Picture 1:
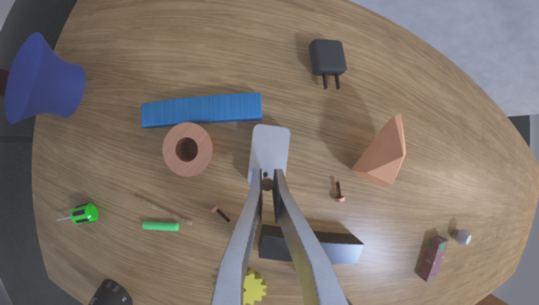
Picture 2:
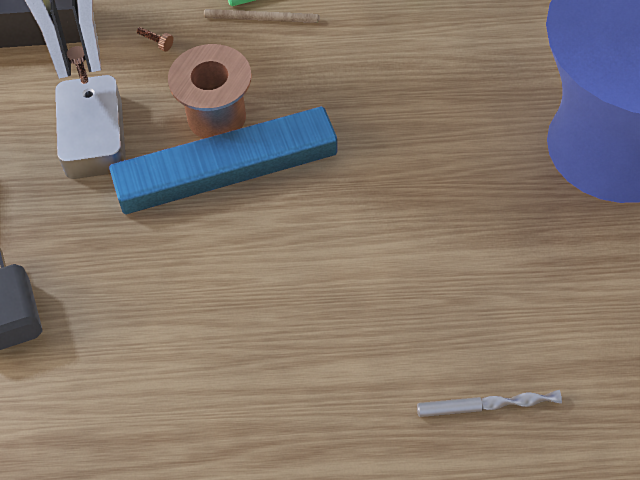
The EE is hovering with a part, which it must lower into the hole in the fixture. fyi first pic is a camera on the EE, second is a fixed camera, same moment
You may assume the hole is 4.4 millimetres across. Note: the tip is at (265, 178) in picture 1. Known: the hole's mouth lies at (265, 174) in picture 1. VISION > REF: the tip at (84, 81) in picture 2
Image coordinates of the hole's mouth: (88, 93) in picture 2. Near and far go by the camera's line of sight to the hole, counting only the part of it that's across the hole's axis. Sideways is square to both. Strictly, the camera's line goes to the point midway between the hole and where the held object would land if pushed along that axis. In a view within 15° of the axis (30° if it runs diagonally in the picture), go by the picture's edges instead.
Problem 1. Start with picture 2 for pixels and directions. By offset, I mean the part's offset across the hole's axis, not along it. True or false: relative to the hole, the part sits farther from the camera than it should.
True
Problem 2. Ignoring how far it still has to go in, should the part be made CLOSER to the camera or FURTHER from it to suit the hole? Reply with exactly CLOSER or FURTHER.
CLOSER
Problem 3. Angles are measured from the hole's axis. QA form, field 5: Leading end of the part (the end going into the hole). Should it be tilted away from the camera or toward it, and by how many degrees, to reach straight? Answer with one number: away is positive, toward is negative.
4.6°
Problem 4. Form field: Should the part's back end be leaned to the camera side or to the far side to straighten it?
The back end should be leaned 4.6° to the camera side.
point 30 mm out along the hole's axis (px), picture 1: (268, 181)
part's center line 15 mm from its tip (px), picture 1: (267, 183)
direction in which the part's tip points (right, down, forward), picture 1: [-0.08, -0.12, 0.99]
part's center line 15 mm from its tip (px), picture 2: (78, 59)
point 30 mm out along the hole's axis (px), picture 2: (75, 53)
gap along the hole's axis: 7.4 mm
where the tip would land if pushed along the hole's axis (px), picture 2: (88, 90)
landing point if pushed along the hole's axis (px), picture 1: (265, 176)
